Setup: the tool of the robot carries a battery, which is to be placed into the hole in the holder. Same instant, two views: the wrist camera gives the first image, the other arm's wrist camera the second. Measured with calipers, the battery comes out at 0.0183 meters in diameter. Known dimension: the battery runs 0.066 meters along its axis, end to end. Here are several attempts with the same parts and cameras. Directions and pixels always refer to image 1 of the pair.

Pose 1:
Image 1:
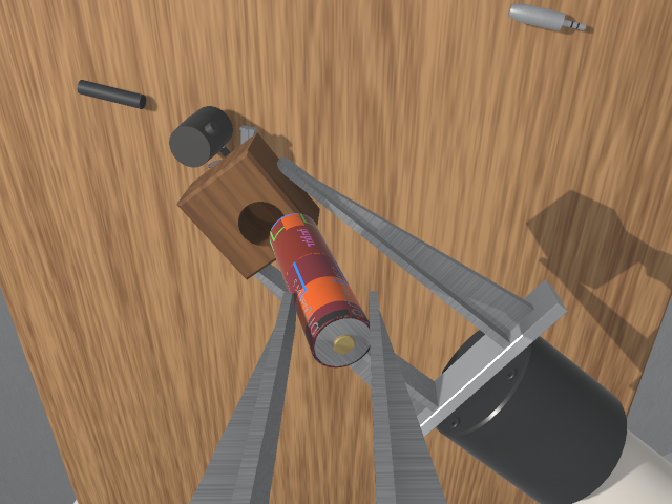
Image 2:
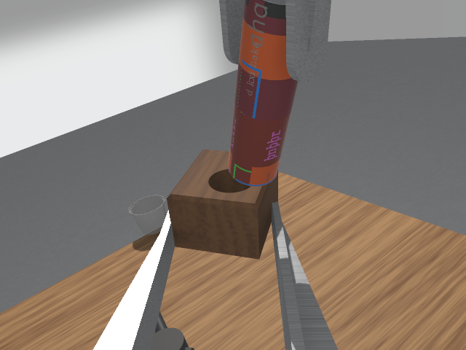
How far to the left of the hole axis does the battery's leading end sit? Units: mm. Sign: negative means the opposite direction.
-12
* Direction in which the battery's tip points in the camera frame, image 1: [-0.27, -0.49, 0.83]

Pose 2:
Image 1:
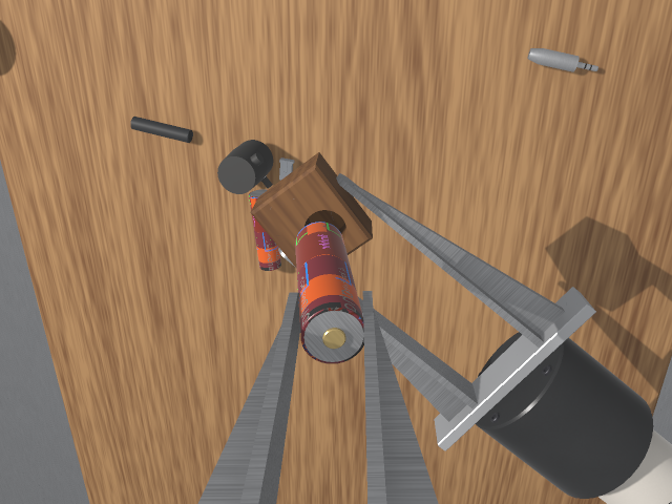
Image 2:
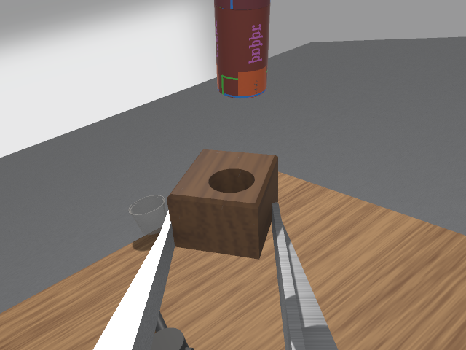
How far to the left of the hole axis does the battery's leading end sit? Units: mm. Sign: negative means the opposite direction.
1
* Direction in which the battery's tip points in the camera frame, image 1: [-0.09, -0.41, 0.91]

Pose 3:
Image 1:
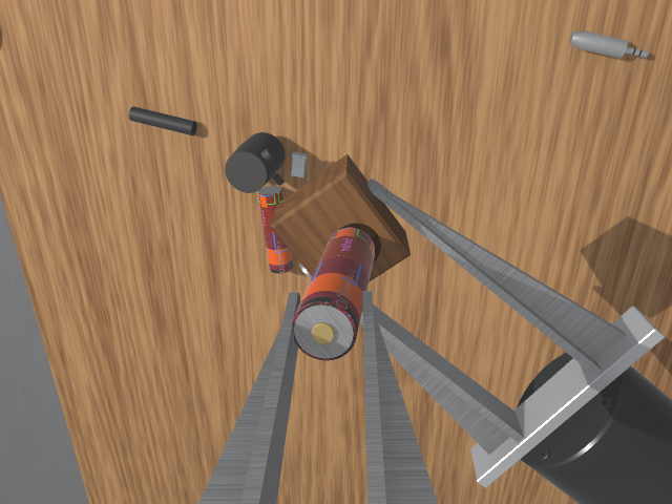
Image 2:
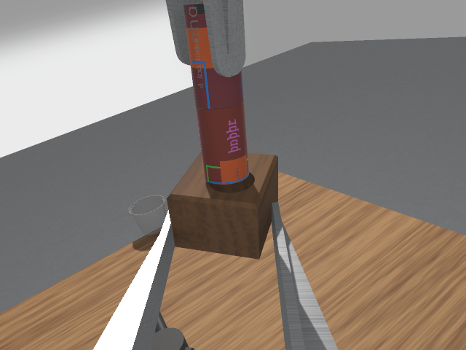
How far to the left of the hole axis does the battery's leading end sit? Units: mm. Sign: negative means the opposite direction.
2
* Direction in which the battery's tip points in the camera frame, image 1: [0.14, -0.35, 0.93]

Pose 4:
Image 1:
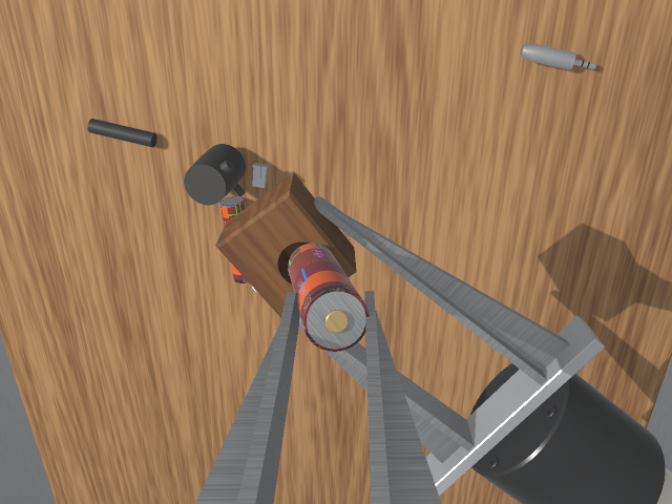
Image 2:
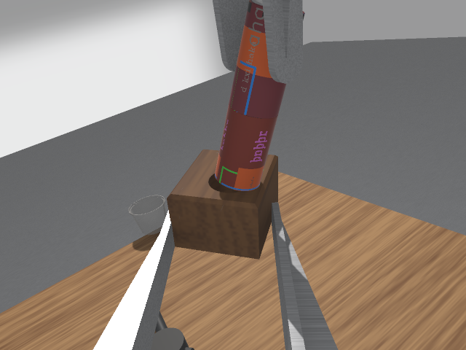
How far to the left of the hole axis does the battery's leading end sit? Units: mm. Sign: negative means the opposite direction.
-4
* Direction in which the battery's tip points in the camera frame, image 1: [-0.14, -0.20, 0.97]

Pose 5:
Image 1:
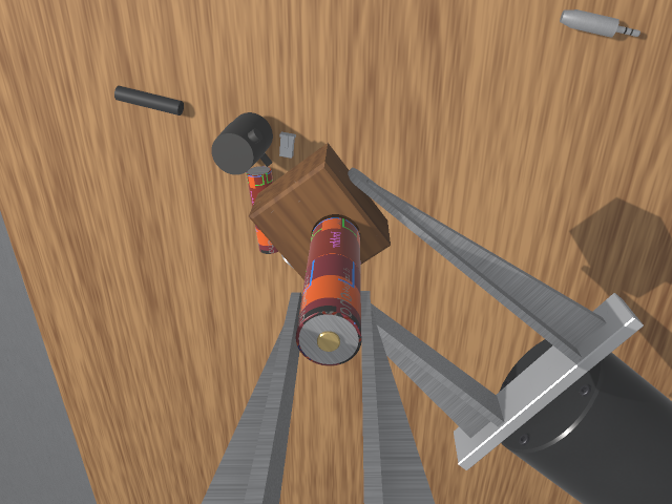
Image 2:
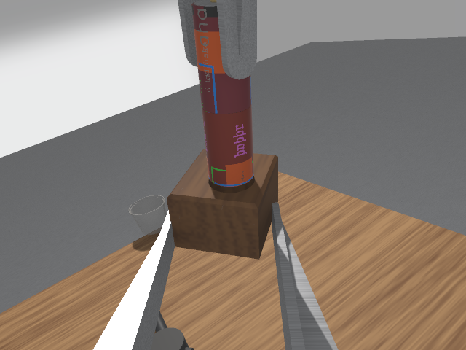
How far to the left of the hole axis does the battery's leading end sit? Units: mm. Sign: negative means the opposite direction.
0
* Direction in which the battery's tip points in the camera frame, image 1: [0.03, -0.45, 0.90]
